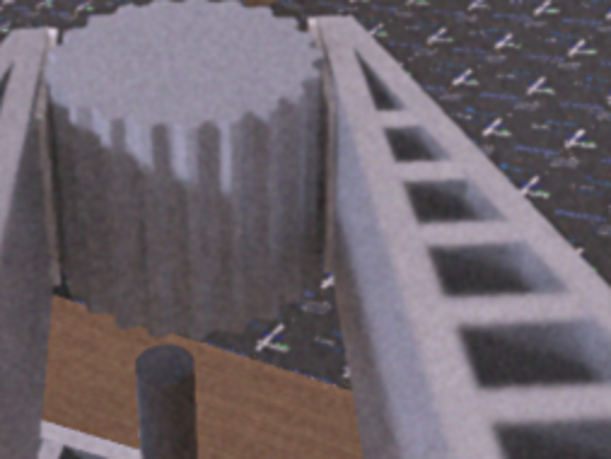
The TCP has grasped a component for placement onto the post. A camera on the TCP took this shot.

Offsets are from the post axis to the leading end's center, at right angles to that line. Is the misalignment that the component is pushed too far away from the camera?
Yes
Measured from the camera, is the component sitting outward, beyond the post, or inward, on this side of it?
Outward
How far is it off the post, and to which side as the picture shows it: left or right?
3 mm to the right
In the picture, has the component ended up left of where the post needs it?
No
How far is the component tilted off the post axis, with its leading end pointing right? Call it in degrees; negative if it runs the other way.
0
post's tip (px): (164,364)
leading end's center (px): (191,255)
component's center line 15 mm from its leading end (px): (186,114)
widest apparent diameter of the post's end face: 60 px
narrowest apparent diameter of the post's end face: 40 px
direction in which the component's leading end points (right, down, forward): [0.03, 0.90, 0.43]
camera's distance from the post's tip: 13.2 cm
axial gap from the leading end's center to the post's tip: 11 mm
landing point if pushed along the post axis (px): (195,351)
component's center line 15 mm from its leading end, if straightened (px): (186,114)
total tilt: 0°
